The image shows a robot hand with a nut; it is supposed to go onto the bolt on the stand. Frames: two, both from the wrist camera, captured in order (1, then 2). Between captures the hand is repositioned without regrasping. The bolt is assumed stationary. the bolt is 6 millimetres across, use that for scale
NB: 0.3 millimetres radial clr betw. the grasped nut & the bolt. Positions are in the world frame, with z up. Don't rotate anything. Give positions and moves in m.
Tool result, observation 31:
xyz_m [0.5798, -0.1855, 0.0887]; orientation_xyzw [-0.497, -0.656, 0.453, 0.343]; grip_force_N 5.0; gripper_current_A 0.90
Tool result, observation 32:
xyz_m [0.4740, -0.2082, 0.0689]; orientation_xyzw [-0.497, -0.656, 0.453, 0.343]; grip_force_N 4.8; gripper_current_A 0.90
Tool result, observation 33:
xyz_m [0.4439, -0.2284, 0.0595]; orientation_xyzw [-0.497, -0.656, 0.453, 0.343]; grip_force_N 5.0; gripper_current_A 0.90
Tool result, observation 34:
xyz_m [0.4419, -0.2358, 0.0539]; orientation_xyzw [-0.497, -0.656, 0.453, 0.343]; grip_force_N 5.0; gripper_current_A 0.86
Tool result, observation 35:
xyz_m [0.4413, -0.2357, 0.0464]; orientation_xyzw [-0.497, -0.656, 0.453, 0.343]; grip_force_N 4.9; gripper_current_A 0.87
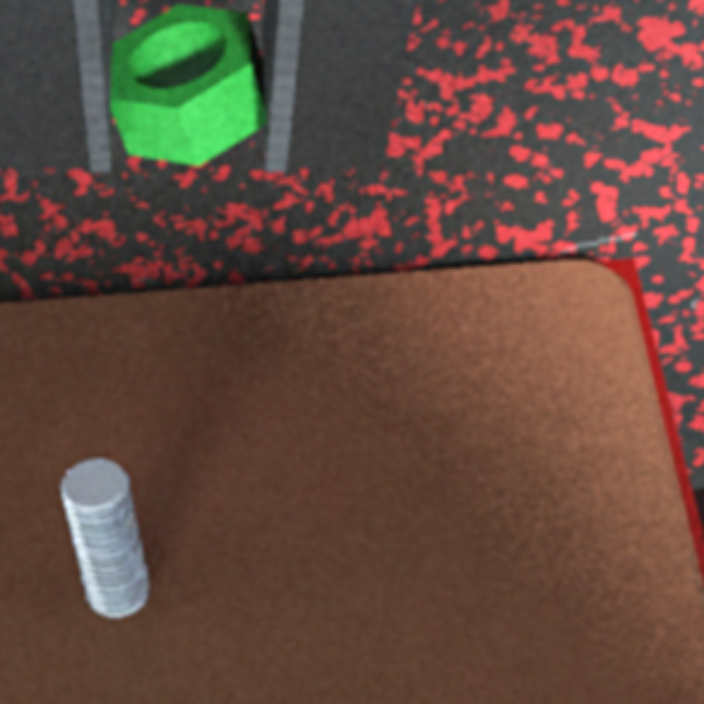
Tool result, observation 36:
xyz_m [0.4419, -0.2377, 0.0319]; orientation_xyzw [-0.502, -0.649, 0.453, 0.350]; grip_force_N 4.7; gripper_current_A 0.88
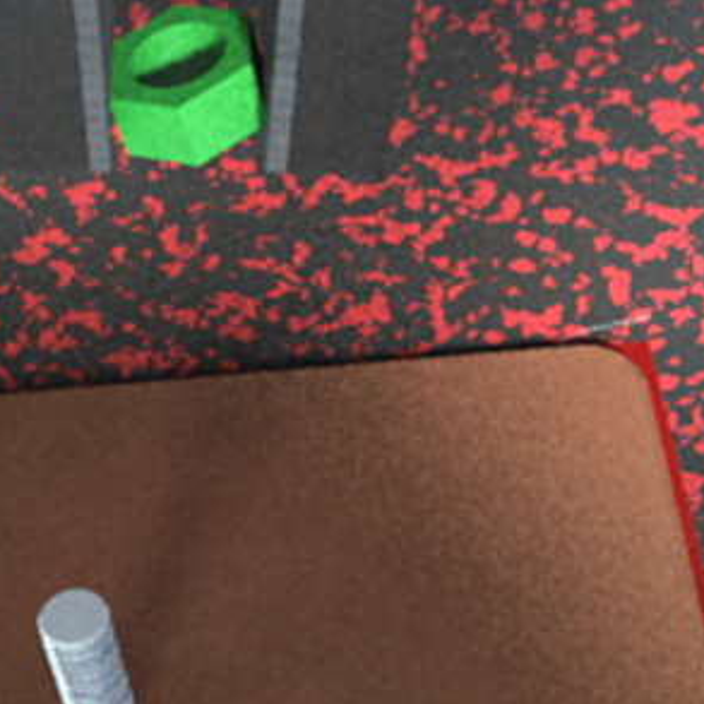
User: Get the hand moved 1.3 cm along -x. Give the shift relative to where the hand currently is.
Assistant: [-0.0130, 0.0000, 0.0000]
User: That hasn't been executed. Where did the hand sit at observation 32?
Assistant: [0.4740, -0.2082, 0.0689]
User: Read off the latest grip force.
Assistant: 4.7 N
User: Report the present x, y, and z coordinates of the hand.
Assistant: [0.4419, -0.2377, 0.0319]
